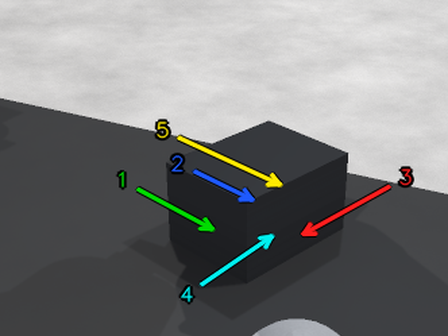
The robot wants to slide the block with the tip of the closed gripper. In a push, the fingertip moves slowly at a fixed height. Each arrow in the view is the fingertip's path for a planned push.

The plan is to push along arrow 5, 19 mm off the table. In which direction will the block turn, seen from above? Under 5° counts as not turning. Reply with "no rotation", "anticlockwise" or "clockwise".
clockwise
